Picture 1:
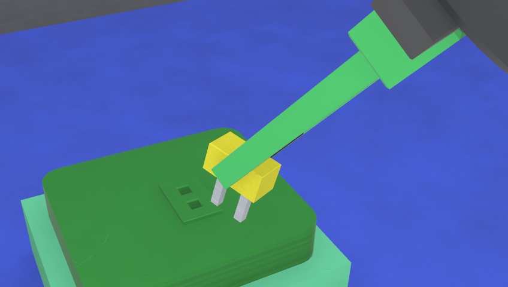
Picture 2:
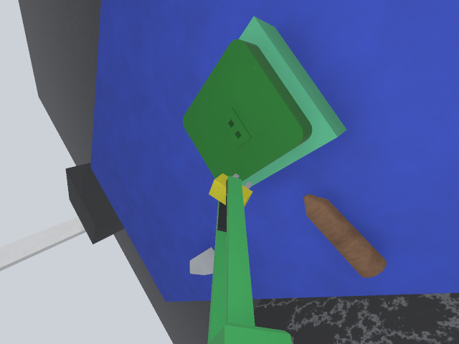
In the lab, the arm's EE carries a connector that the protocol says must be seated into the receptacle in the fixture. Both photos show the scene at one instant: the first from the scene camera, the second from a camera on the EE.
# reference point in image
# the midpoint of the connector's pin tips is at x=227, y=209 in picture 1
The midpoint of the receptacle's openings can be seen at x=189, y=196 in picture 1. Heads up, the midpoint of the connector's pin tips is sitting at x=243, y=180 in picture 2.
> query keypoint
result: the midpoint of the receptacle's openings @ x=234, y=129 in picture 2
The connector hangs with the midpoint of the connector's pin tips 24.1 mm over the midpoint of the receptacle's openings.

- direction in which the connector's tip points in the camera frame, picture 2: [0.44, -0.35, 0.83]
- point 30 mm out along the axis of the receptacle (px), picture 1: x=187, y=143
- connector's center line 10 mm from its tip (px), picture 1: x=233, y=191
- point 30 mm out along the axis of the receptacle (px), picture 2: x=210, y=134
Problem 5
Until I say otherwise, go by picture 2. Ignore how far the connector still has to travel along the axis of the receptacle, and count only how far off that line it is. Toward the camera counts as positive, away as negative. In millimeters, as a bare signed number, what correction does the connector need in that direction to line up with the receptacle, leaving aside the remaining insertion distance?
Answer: -9
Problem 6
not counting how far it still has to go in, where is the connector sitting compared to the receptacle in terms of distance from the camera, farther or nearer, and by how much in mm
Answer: nearer, 9 mm
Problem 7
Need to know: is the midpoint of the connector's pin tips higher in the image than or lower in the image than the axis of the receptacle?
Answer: lower
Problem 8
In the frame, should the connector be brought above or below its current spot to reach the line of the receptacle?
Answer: Above
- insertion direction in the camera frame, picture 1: [-0.03, 0.84, 0.55]
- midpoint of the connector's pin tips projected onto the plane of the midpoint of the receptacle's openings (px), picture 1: x=227, y=254
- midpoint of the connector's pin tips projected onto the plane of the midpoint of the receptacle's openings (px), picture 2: x=259, y=170
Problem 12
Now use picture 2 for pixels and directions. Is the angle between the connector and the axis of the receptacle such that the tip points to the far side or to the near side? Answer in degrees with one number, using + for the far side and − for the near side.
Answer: 12
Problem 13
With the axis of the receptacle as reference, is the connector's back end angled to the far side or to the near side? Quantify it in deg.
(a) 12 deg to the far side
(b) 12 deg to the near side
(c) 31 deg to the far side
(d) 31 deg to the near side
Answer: b
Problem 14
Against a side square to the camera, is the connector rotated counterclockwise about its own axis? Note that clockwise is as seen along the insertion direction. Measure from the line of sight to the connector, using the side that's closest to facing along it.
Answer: yes
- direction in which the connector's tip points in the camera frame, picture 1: [-0.25, 0.79, 0.57]
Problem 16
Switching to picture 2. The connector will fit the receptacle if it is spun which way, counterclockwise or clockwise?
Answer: clockwise
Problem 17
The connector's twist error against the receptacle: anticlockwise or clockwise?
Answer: The twist error is anticlockwise.
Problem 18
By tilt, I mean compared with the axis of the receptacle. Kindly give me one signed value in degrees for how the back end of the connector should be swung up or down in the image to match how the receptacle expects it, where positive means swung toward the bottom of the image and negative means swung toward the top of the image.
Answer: -6°
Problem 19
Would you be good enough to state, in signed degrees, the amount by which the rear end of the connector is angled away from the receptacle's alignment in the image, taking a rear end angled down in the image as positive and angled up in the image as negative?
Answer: +6°
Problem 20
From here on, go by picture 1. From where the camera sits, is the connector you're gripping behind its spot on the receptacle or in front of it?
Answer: In front
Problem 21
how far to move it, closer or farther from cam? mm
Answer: farther, 40 mm
